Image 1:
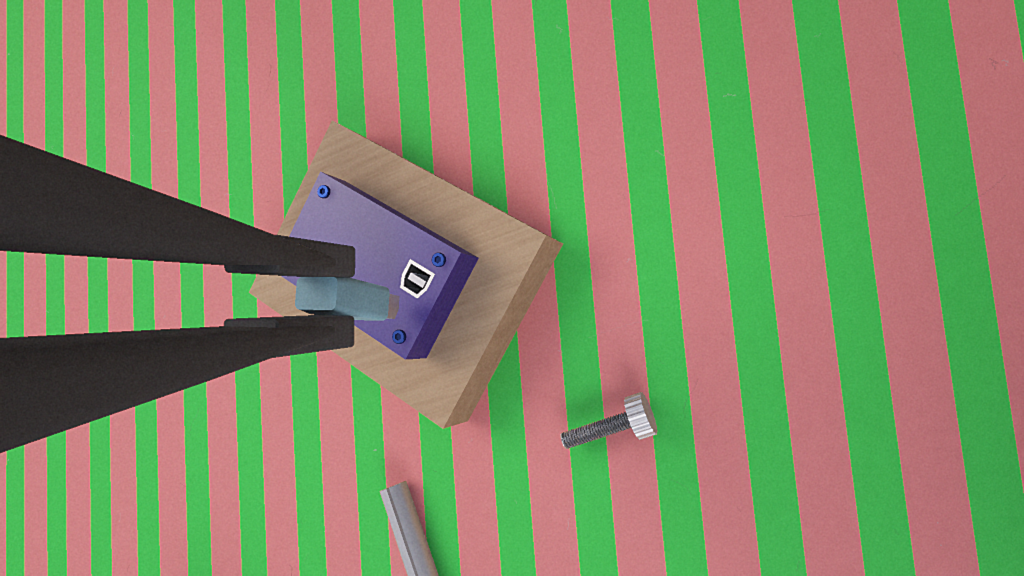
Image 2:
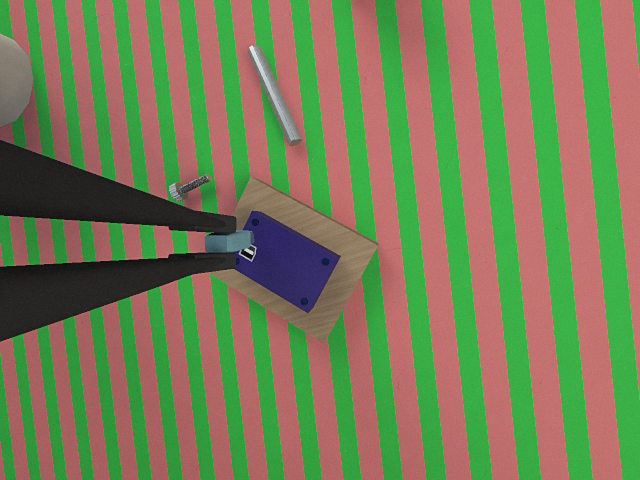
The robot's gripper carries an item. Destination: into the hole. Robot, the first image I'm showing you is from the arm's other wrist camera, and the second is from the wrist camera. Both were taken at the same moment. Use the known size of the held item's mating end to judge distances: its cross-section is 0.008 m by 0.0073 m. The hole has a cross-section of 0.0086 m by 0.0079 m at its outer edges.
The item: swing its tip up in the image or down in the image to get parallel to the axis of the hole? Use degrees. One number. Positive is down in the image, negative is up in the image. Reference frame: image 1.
-3

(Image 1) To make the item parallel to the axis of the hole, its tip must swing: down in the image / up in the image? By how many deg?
up, 3°

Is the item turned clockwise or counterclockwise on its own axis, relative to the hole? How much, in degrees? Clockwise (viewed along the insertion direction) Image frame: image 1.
counterclockwise, 28°

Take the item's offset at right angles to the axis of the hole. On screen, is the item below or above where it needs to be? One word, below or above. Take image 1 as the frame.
below

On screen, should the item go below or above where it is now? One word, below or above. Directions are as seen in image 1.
above

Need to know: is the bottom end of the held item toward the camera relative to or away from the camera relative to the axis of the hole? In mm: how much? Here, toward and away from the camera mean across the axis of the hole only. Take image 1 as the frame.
away, 3.3 mm

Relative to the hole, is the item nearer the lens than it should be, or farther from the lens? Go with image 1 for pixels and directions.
Farther

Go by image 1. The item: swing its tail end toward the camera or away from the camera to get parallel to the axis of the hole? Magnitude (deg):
away, 1°

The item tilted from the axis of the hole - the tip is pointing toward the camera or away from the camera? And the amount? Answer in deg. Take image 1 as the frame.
away, 1°
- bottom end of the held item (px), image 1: (387, 307)
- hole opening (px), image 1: (415, 279)
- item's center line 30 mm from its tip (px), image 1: (333, 296)
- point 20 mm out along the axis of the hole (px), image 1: (383, 274)
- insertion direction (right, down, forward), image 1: [0.35, 0.07, 0.94]
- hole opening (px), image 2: (248, 251)
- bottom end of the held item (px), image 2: (248, 237)
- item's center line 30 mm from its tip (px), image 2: (223, 242)
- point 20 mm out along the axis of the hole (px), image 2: (234, 253)
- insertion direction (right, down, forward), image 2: [0.21, -0.04, 0.98]
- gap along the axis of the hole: 9.6 mm
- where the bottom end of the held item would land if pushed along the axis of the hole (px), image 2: (254, 236)
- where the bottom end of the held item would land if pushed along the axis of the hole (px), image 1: (403, 308)
